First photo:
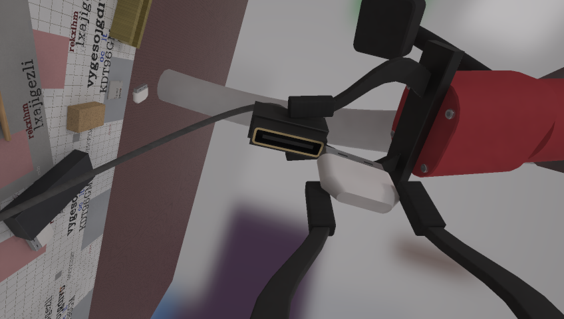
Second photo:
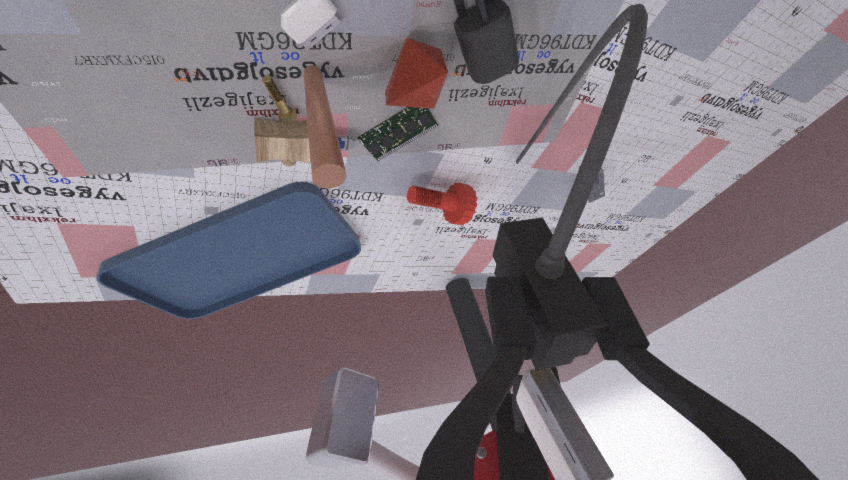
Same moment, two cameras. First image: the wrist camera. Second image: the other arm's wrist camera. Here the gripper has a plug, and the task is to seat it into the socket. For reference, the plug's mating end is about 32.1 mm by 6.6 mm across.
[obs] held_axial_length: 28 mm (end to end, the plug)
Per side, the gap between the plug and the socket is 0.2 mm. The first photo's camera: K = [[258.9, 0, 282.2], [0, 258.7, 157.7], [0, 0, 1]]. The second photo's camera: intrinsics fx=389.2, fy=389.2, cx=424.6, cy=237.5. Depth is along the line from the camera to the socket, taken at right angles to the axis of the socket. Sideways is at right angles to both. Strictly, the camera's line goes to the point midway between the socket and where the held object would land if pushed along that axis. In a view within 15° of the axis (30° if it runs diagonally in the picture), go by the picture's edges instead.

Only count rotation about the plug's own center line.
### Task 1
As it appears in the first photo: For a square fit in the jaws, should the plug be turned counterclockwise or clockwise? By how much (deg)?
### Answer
21° counterclockwise

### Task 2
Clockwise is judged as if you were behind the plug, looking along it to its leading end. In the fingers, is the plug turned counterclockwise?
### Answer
No

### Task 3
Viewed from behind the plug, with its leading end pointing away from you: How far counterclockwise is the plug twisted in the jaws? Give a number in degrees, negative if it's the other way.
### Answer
-21

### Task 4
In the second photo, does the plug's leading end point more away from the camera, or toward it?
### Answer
Toward

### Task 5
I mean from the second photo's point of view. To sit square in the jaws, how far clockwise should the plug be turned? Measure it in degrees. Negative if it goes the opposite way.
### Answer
21
